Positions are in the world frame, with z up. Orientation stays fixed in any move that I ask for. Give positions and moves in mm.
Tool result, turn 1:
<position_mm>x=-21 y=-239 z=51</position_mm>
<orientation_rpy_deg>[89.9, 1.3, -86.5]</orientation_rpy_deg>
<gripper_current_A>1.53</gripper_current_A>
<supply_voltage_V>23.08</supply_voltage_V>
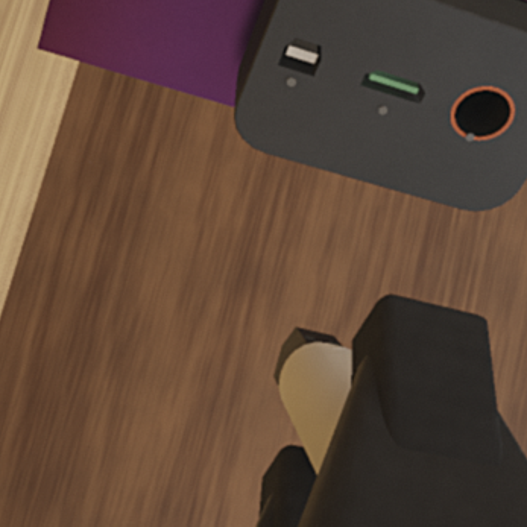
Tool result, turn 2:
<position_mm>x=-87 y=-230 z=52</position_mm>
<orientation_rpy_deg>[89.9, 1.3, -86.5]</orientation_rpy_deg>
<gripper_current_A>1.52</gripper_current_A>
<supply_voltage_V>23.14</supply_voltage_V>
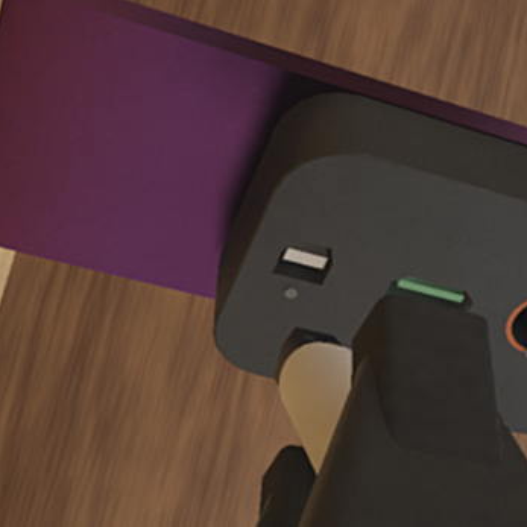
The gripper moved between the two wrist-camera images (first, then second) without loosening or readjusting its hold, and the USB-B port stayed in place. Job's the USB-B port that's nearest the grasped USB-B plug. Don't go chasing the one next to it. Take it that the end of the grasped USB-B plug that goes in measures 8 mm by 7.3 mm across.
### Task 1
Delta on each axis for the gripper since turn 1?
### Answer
x=-66 y=9 z=1
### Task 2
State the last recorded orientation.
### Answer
[89.9, 1.3, -86.5]
